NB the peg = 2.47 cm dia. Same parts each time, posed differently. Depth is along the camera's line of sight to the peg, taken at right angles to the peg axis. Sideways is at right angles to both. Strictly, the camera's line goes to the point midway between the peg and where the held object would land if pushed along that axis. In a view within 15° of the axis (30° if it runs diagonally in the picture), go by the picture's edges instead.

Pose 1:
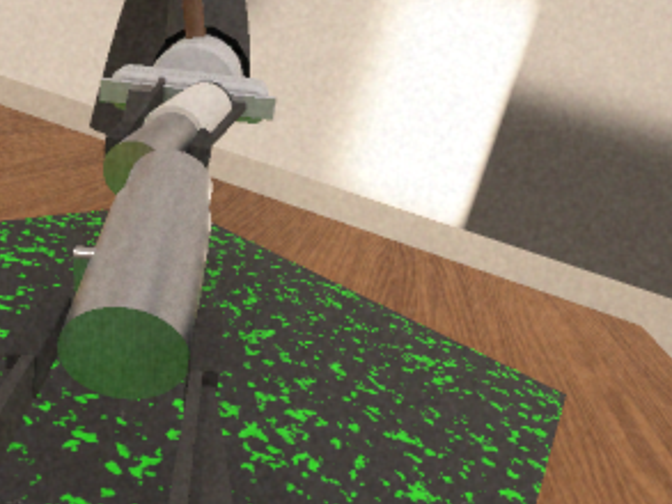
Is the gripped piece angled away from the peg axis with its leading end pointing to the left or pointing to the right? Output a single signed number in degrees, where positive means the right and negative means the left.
-5.5
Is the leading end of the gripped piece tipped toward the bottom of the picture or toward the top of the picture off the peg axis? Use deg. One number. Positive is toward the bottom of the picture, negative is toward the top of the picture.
-15.8
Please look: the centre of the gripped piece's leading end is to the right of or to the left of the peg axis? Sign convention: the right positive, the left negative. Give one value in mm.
15.2
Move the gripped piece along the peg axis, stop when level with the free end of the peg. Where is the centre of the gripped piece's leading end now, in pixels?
[173, 181]

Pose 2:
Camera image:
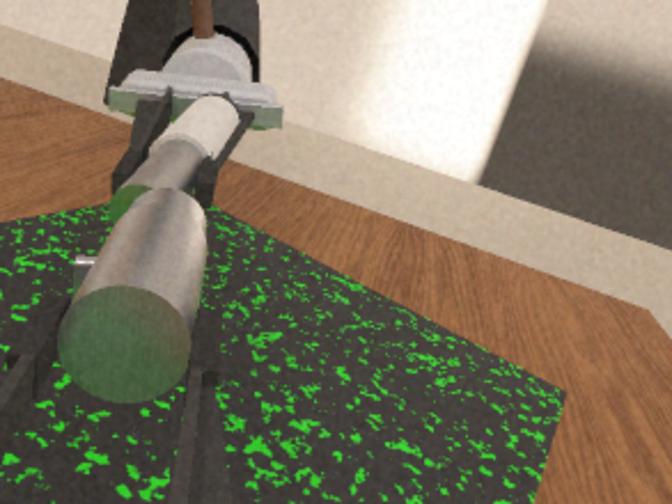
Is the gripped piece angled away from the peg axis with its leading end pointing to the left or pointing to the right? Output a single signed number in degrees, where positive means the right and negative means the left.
-5.7
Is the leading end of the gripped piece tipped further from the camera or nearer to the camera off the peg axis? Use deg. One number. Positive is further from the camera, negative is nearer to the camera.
8.4
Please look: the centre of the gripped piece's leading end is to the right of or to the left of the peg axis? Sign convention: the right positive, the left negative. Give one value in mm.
10.8
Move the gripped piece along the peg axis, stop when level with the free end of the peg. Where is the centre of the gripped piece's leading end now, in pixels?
[168, 222]

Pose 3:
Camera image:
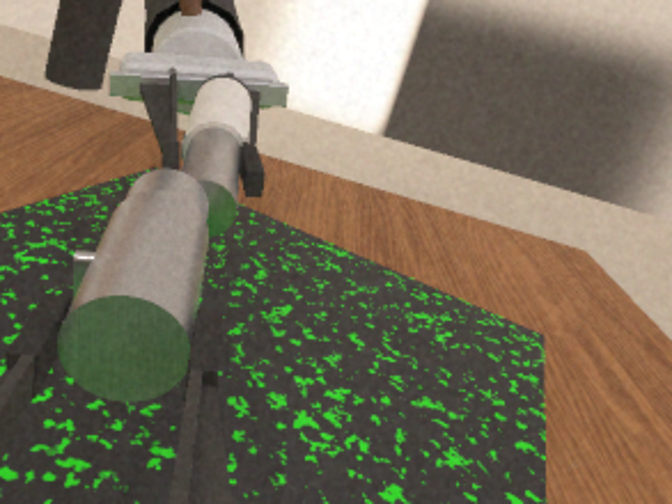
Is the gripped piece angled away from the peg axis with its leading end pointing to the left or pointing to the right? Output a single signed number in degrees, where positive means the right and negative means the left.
0.0
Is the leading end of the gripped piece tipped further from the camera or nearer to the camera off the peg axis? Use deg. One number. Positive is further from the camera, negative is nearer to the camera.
0.0
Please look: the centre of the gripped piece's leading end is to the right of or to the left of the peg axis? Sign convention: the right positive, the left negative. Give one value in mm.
-13.5
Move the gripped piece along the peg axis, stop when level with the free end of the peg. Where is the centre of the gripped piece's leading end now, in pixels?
[168, 203]

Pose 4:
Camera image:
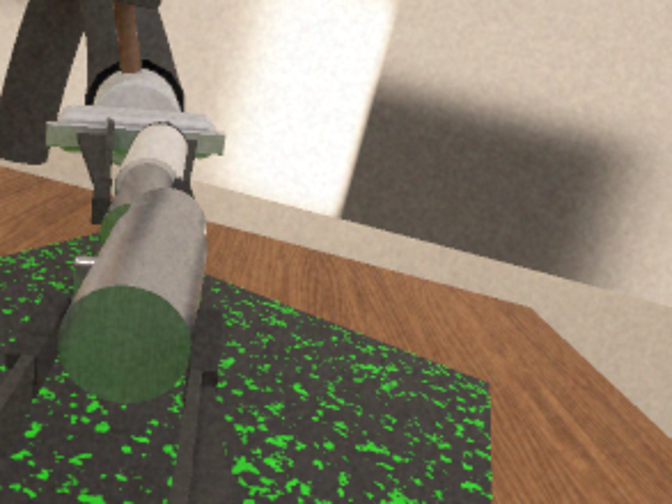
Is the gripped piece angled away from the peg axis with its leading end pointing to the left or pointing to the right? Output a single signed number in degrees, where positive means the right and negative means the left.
3.1
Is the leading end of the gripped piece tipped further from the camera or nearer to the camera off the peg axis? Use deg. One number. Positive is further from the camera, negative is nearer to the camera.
-1.9
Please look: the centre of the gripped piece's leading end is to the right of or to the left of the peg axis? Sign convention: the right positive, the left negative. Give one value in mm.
11.4
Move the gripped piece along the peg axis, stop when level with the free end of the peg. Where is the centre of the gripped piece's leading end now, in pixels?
[166, 223]

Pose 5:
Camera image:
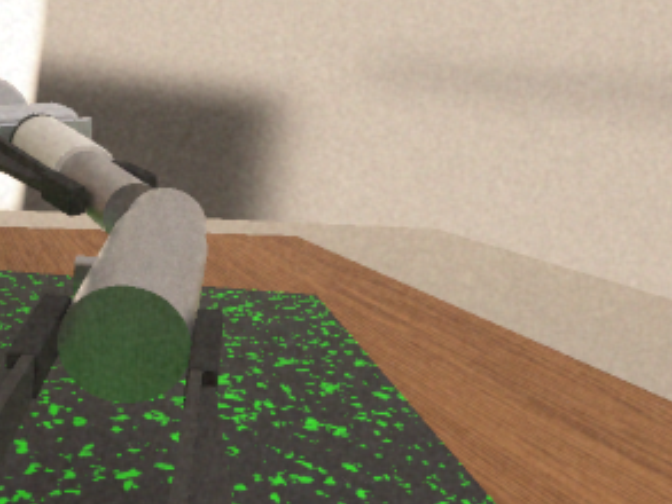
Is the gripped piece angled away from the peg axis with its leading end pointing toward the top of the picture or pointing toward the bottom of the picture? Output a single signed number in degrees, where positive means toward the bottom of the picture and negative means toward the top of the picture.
-23.1
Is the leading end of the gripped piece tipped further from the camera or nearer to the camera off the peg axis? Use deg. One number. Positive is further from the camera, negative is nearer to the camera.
25.7
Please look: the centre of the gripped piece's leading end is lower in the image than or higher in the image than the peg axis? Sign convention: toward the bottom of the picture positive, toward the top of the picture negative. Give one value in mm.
-3.7
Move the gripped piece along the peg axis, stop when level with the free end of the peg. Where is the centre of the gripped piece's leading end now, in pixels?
[145, 210]

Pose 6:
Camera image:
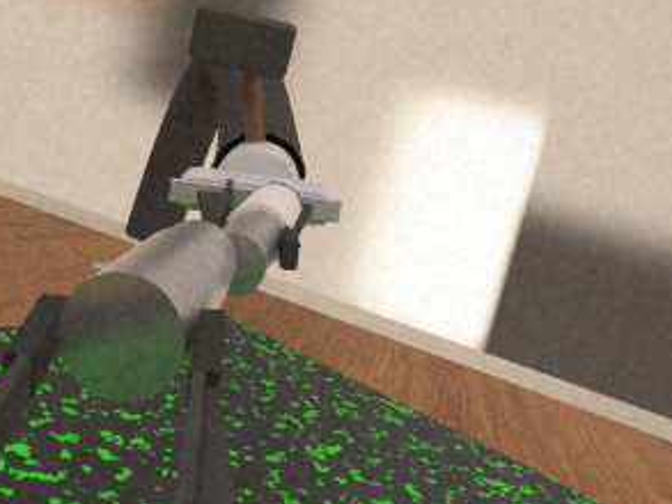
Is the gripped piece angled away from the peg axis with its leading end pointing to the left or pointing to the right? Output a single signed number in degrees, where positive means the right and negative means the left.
0.1
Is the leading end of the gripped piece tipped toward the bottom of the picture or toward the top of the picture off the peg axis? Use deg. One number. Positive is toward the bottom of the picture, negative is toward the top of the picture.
-0.5
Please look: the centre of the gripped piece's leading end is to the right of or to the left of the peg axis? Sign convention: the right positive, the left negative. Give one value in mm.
-13.7
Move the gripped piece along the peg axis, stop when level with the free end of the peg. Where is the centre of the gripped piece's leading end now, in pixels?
[198, 257]

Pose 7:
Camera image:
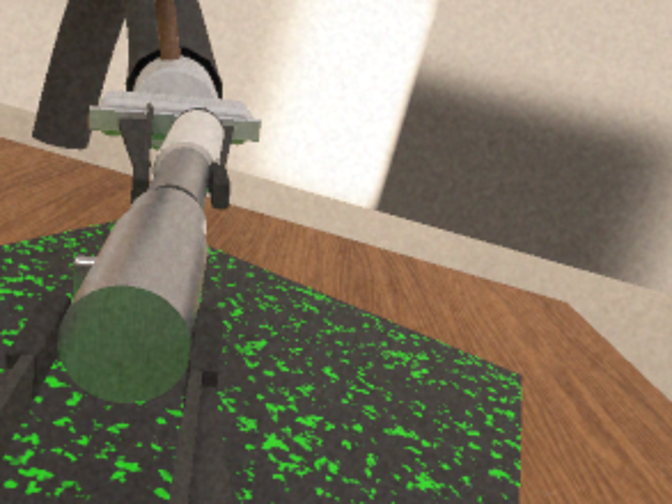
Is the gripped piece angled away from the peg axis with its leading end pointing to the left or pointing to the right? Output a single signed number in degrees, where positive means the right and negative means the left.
0.0
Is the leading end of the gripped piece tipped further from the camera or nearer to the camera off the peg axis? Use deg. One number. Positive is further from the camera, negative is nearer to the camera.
0.0
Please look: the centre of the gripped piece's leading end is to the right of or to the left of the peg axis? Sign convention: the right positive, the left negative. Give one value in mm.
0.0
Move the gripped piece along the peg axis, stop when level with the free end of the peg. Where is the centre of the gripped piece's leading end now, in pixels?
[170, 214]
